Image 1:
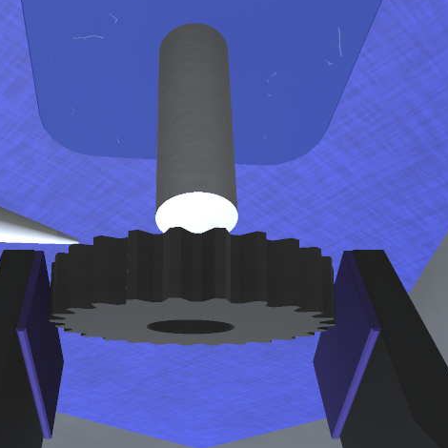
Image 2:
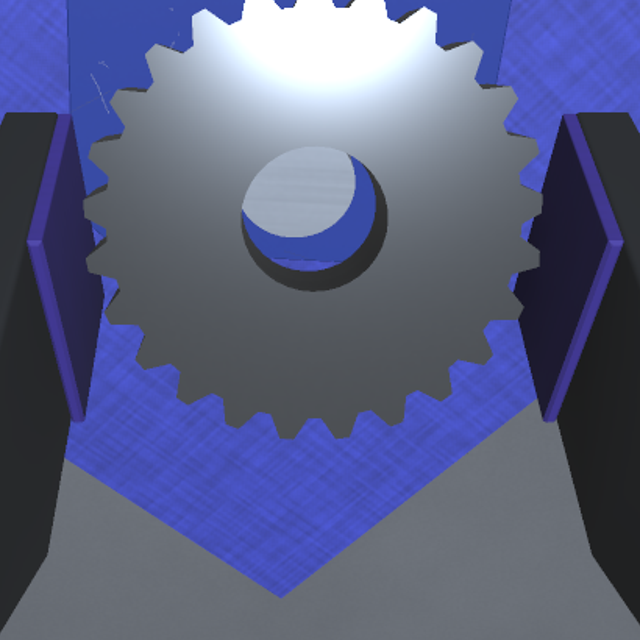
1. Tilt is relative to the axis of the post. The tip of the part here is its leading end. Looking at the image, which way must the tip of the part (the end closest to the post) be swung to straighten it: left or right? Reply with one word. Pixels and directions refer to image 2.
right
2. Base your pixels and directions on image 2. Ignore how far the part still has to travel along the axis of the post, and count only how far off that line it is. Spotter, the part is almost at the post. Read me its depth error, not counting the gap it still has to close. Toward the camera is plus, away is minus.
+2 mm
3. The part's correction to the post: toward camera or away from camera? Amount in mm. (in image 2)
Away from camera, 2 mm.
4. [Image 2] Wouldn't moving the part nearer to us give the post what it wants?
No
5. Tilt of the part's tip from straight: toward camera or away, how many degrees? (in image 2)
Away, 17°
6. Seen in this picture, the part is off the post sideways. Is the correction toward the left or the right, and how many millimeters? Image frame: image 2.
Toward the left, 1 mm
